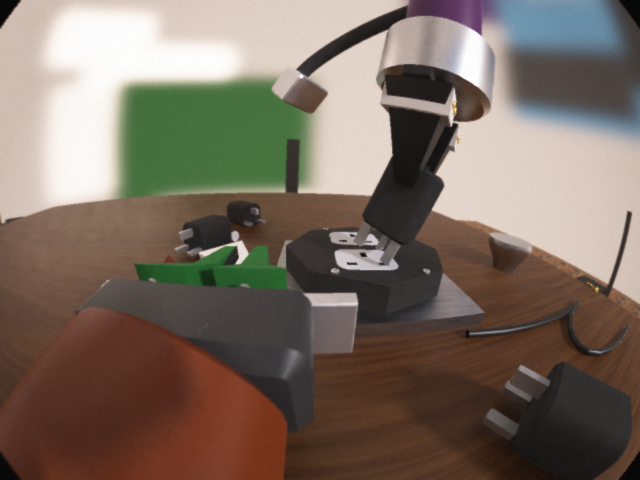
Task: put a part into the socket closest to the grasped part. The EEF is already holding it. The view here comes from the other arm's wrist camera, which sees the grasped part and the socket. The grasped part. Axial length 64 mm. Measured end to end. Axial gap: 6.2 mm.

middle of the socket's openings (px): (365, 258)
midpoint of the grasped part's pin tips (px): (375, 250)
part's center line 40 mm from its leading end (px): (404, 200)
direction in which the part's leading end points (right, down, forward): [-0.40, 0.83, 0.39]
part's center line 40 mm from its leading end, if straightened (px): (381, 192)
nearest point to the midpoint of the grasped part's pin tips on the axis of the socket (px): (366, 250)
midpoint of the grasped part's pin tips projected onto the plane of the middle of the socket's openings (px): (374, 258)
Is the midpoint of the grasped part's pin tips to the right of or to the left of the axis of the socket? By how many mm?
right, 6.4 mm
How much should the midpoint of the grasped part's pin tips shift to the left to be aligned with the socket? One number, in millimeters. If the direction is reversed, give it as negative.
6.4
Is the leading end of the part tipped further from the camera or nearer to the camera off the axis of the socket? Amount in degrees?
further, 2.0 degrees
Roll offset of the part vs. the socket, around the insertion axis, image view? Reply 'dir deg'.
cw 36.8
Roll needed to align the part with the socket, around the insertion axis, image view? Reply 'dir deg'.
ccw 36.8
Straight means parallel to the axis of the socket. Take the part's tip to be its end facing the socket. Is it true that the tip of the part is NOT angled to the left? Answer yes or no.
no
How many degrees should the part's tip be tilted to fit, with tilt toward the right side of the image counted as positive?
22.1°
